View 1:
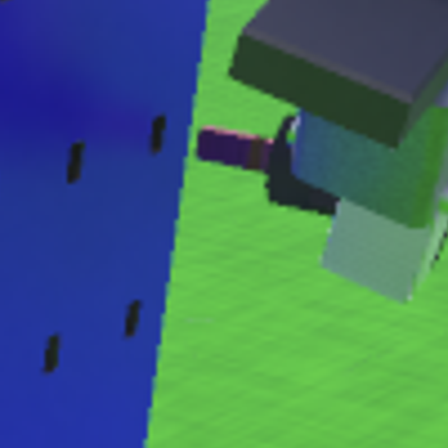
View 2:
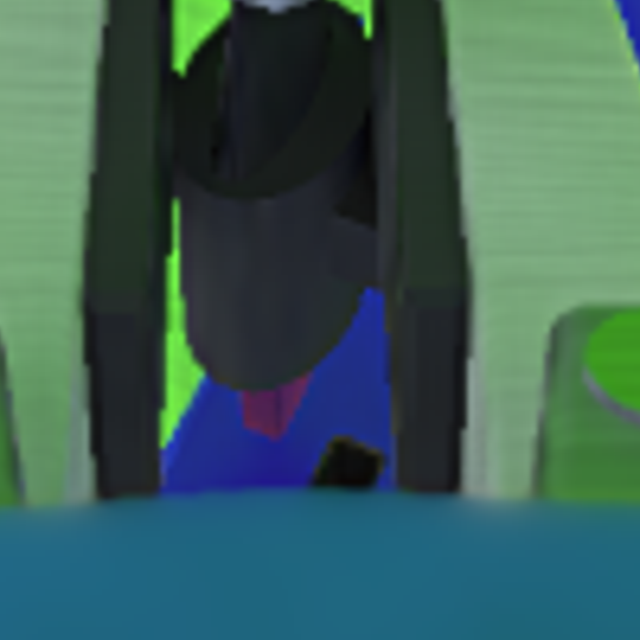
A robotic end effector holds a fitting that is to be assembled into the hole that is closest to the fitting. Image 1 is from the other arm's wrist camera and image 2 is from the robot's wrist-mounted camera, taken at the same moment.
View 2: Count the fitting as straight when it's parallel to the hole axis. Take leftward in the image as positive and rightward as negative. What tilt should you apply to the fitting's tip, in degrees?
3°

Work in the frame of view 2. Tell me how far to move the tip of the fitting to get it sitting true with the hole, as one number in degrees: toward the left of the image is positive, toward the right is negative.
3°

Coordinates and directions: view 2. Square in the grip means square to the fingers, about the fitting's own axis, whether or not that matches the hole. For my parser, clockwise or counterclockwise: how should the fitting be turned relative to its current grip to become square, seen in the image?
counterclockwise

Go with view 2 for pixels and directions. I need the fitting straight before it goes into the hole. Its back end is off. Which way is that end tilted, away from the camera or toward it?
Away from the camera.

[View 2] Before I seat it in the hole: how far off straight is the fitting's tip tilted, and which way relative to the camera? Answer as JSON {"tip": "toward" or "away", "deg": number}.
{"tip": "toward", "deg": 2}

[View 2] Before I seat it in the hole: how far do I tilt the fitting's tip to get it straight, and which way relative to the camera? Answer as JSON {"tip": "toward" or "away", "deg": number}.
{"tip": "away", "deg": 2}

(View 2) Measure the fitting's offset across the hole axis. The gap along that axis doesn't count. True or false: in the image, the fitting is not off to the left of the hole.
False

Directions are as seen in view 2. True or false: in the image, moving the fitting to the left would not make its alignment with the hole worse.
False

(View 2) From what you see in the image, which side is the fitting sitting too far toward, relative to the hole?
The left

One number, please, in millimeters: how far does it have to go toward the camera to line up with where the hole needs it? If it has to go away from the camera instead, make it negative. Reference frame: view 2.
+2 mm
